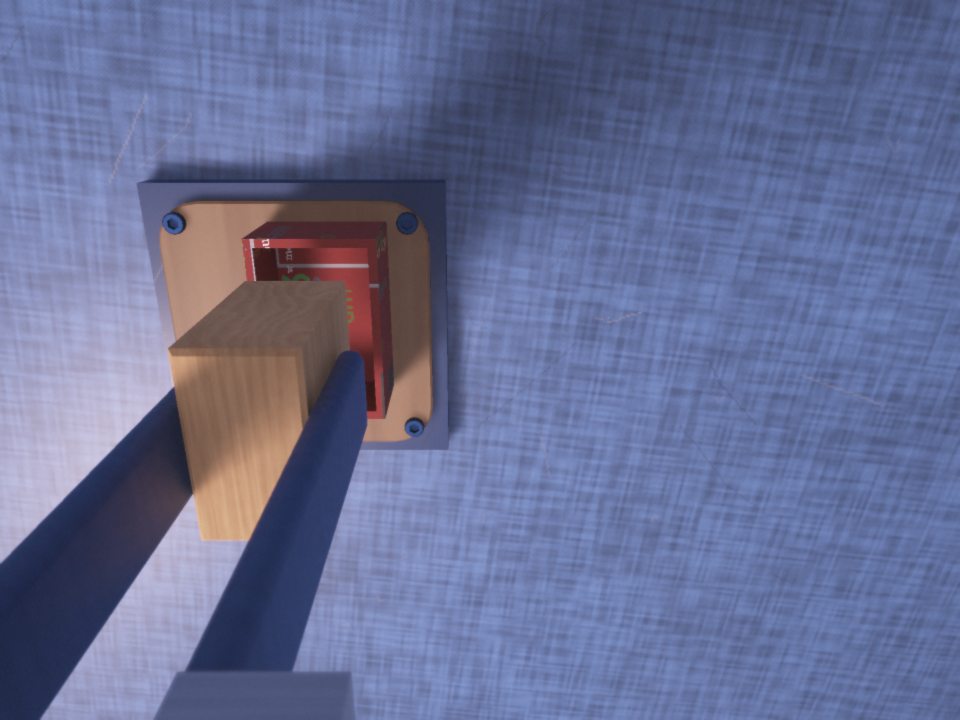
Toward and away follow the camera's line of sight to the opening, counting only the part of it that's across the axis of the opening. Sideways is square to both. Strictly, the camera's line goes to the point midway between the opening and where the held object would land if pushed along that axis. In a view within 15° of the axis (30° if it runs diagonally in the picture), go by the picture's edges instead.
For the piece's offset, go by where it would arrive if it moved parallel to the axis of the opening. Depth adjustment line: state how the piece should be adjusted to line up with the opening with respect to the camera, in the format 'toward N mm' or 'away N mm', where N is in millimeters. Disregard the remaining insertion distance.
toward 0.7 mm
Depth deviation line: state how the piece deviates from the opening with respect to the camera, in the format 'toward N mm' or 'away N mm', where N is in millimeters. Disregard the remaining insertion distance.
away 0.7 mm
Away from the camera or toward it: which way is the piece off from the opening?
away
